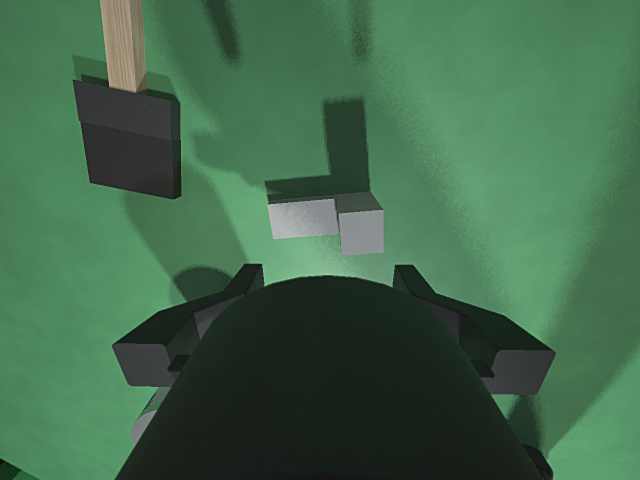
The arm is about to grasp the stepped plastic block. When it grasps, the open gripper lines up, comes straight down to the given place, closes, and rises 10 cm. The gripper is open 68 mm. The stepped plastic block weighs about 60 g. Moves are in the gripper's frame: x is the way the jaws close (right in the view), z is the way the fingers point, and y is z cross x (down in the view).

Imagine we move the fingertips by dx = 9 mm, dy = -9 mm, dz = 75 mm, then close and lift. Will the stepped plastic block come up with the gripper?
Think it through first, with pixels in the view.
Open fingertips: (296, 215) and (383, 215)
Their height above the table: 18 mm
Way in: clear.
The fingers overlap it by 36 mm from their tips.
Width at the pads: 28 mm
Once gripped, the pads press on it head-on.
Weight: about 60 g
Center of mass: (338, 219), 14 mm horizontally from the middle of where it's gripped
The pads can hold that.
Answer: Yes

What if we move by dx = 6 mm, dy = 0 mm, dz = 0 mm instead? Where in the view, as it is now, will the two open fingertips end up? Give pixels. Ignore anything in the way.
(274, 274) and (404, 275)

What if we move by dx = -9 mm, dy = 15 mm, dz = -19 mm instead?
(238, 321) and (380, 323)

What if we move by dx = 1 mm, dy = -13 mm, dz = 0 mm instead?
(262, 252) and (397, 252)

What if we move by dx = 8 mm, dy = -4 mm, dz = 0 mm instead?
(278, 267) and (410, 268)

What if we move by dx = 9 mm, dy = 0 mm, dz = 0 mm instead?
(280, 274) and (410, 275)

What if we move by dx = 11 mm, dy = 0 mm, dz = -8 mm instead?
(281, 283) and (420, 284)

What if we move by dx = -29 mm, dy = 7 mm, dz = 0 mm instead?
(211, 285) and (336, 286)

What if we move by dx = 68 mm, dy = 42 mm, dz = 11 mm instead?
(381, 325) and (493, 326)
